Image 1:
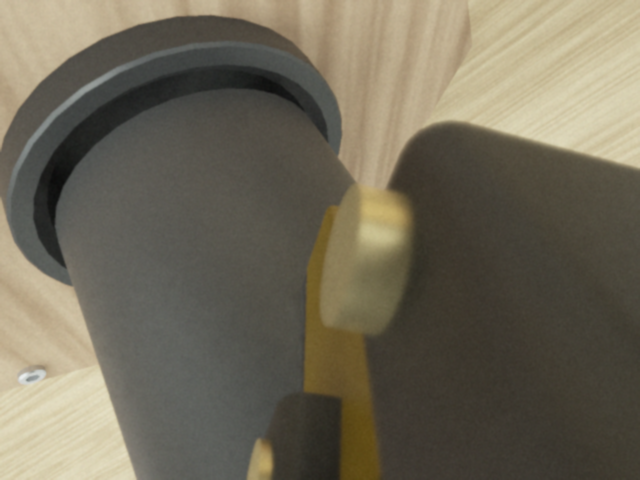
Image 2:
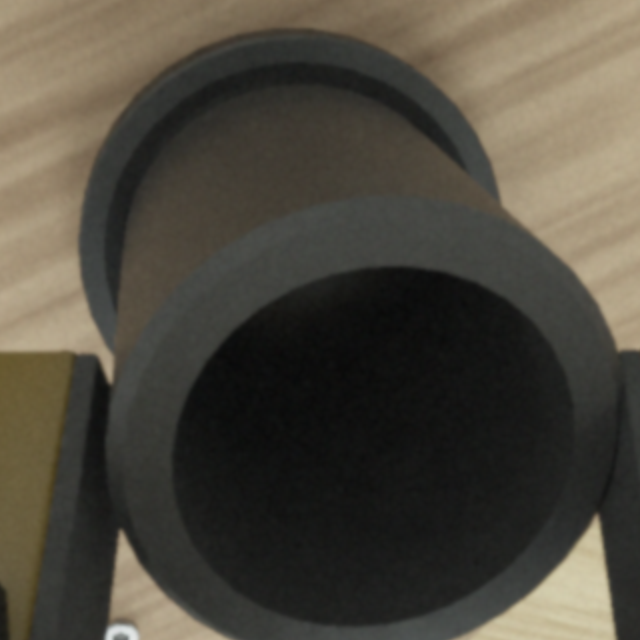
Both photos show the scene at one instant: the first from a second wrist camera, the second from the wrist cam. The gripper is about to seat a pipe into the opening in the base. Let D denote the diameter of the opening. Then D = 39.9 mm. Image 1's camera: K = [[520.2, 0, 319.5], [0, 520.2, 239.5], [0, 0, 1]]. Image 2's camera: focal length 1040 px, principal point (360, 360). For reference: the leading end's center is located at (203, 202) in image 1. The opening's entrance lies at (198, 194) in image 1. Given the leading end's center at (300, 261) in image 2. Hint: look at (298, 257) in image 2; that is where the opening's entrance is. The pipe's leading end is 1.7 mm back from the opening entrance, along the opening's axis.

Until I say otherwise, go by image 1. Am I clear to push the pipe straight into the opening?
Yes. It's lined up and straight, so push it straight in.
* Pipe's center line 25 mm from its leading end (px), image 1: (277, 345)
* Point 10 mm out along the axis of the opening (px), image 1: (224, 244)
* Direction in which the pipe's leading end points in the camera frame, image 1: [-0.48, -0.75, 0.46]
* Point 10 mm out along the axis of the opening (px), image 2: (310, 286)
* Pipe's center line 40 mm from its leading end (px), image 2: (364, 421)
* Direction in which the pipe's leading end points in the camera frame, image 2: [-0.18, -0.40, 0.90]
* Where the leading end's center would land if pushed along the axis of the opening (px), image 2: (299, 256)
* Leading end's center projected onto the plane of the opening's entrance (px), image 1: (198, 194)
